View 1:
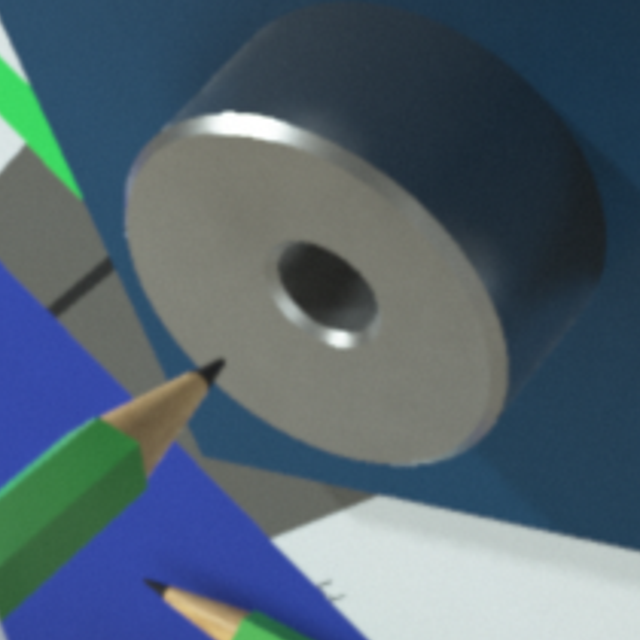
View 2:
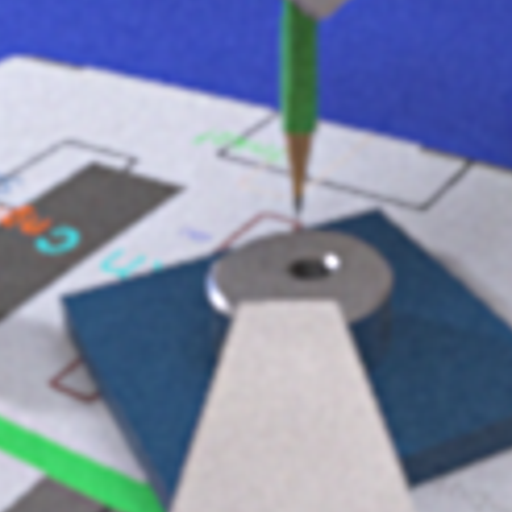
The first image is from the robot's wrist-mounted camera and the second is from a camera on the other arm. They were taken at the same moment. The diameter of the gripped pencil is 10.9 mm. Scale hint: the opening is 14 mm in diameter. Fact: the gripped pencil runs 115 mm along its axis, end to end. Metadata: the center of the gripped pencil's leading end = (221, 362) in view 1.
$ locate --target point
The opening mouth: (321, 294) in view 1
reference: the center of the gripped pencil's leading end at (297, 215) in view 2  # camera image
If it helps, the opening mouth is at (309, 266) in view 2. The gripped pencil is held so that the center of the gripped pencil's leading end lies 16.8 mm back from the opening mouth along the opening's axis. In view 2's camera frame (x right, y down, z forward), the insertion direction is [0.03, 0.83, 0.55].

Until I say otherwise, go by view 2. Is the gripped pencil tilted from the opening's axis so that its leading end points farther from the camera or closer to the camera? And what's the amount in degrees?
Closer, 18°
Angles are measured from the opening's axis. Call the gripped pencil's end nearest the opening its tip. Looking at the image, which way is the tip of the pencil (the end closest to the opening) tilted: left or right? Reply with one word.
left
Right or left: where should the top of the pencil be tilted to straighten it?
left
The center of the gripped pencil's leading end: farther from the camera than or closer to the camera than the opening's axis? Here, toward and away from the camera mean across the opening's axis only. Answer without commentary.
Farther
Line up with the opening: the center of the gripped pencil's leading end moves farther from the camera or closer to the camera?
Closer
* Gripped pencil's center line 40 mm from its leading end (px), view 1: (29, 528)
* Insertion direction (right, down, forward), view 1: [0.64, -0.67, 0.38]
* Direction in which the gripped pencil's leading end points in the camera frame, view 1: [0.61, -0.47, 0.64]
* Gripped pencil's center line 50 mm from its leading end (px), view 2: (300, 47)
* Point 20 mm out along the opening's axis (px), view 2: (307, 209)
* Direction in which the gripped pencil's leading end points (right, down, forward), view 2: [-0.01, 0.97, 0.26]
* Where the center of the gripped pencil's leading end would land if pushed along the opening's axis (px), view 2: (299, 262)
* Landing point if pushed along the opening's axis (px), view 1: (301, 273)
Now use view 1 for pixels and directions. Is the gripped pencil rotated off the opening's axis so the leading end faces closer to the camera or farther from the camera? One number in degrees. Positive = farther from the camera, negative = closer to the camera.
18
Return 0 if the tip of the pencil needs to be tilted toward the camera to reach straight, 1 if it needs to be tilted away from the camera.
0
